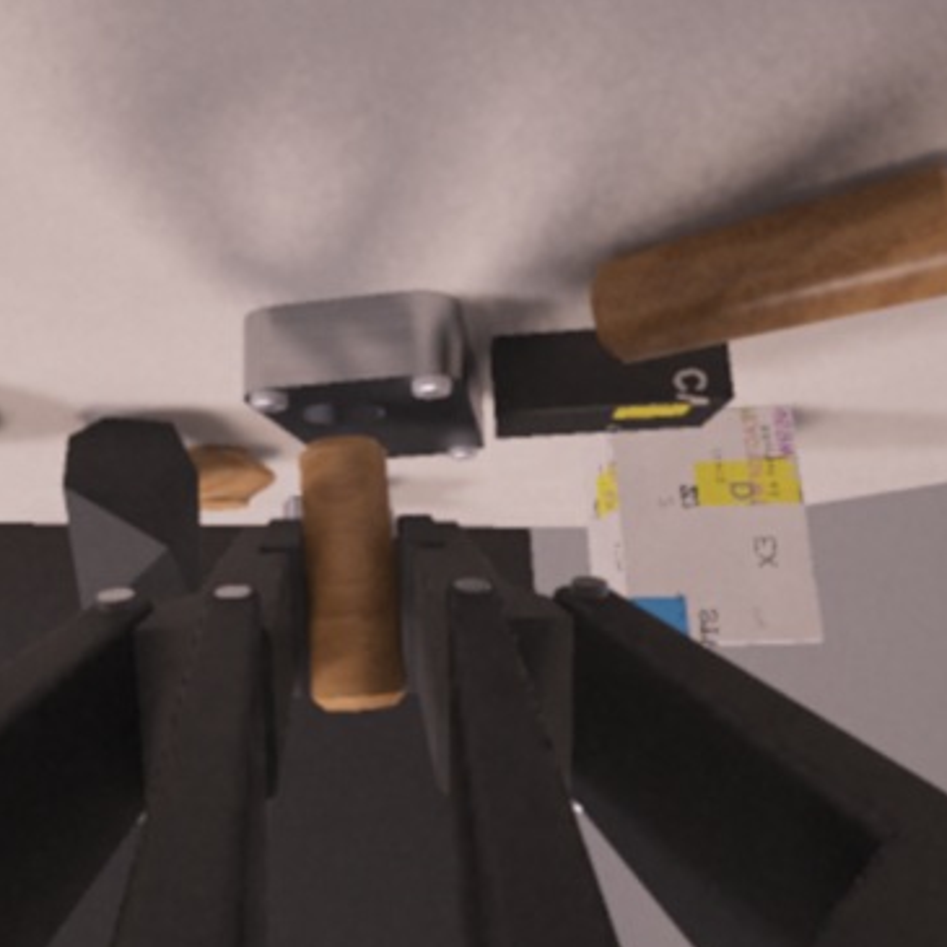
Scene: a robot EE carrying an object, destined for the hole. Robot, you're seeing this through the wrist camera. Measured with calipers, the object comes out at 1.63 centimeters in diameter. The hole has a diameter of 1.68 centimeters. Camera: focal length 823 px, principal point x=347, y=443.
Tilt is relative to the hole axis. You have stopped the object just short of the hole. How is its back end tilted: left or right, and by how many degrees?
Right, 3°
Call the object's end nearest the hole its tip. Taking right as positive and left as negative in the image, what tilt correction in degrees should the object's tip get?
3°
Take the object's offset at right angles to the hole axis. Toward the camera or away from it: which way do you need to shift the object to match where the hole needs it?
Away
